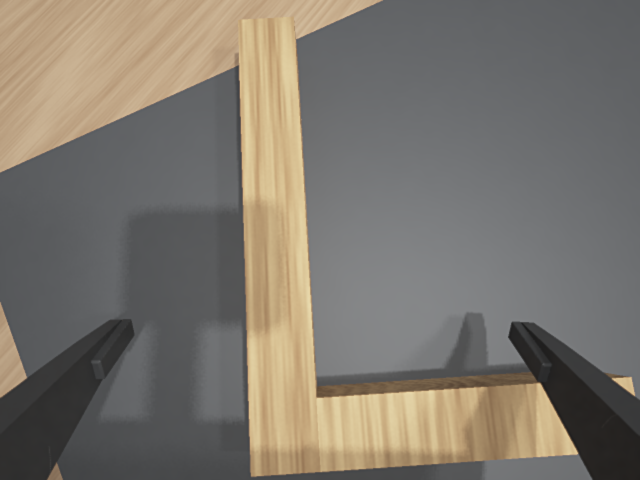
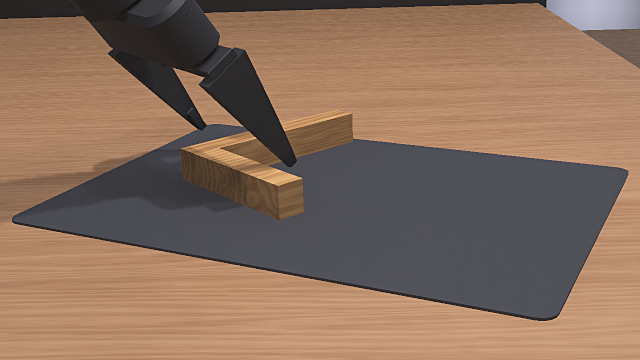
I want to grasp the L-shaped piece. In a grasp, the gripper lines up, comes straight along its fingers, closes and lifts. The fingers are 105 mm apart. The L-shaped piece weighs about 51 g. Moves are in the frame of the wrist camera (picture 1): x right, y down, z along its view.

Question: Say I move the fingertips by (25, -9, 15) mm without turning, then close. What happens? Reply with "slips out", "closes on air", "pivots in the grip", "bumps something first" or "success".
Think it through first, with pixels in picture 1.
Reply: Open fingertips: (235, 287) and (567, 289)
Their height above the table: 7 mm
Way in: clear.
The fingers overlap it by 19 mm from their tips.
Width at the pads: 17 mm
Once gripped, the pads press on it head-on.
Weight: about 51 g
Center of mass: (346, 296)
The pads can hold that.
Answer: success

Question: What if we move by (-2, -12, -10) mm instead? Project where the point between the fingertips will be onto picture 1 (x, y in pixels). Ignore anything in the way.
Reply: (313, 288)
